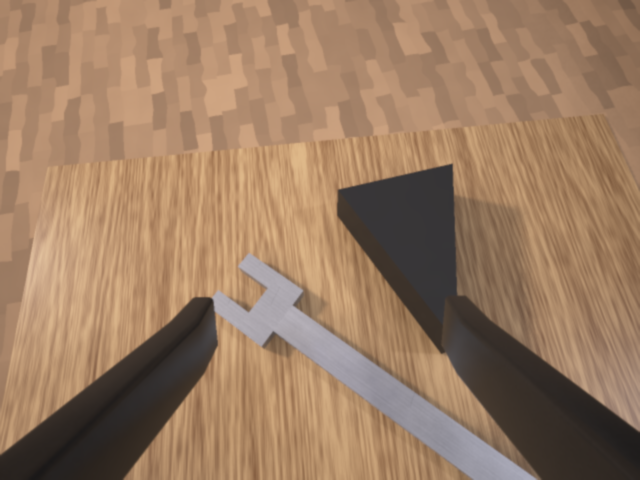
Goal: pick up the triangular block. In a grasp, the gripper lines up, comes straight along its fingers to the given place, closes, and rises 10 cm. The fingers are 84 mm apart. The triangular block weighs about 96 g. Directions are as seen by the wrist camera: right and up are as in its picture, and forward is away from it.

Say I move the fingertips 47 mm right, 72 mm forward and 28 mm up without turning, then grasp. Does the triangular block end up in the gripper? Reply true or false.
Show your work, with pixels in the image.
Open fingertips: (335, 244) and (489, 242)
Their height above the table: 24 mm
Way in: clear.
The fingers overlap it by 20 mm from their tips.
Width at the pads: 46 mm
Once gripped, the pads press on it about 20° from head-on.
Weight: about 96 g
Center of mass: (409, 238)
The pads can hold that.
Answer: true

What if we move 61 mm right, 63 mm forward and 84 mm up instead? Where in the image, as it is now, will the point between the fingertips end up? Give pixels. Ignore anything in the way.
(442, 138)

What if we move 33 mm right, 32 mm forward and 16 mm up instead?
(401, 273)

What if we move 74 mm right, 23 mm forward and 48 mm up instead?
(502, 198)

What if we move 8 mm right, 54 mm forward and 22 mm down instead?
(342, 344)
